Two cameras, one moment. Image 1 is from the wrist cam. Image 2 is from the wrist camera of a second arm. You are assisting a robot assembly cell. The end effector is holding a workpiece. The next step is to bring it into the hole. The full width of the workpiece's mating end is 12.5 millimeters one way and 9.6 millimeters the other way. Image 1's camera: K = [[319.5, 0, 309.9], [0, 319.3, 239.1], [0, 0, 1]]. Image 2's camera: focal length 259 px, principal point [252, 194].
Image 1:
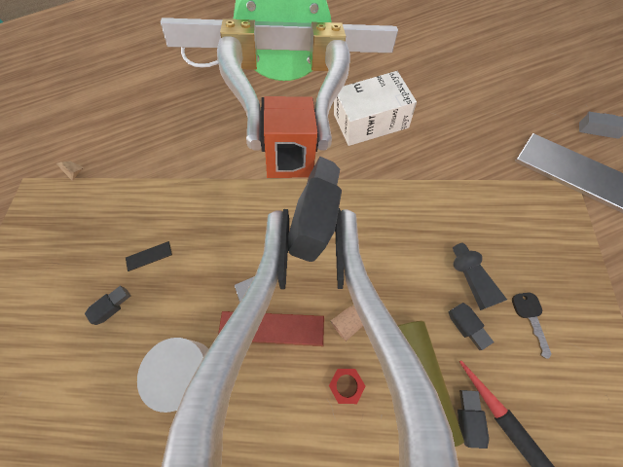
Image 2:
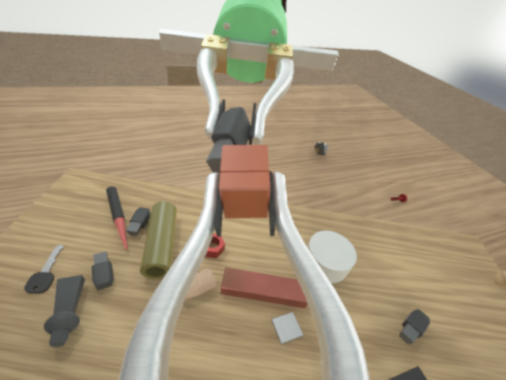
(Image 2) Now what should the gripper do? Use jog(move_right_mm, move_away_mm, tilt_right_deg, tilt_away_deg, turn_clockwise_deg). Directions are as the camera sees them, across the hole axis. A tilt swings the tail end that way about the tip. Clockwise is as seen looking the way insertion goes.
jog(13.1, -7.0, -15, 2, -17)

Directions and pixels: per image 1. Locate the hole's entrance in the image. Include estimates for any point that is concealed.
[290, 157]

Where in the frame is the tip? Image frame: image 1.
[324, 171]

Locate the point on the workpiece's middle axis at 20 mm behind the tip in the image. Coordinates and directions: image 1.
[316, 208]

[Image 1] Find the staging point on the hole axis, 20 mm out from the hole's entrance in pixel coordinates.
[292, 195]

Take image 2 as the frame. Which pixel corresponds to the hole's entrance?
[245, 162]

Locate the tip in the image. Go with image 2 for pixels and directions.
[217, 167]

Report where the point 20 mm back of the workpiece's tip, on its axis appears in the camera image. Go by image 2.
[230, 139]

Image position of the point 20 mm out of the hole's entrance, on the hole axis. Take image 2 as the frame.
[246, 132]

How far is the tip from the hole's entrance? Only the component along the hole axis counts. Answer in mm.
1.7 mm

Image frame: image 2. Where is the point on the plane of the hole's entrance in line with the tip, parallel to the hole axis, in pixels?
[217, 170]

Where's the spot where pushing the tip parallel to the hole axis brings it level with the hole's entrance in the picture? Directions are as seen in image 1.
[324, 168]

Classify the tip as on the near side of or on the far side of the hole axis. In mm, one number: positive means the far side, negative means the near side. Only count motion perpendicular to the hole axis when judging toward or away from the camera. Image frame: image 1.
7.3

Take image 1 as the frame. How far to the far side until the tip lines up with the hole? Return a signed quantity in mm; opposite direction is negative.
-7.3
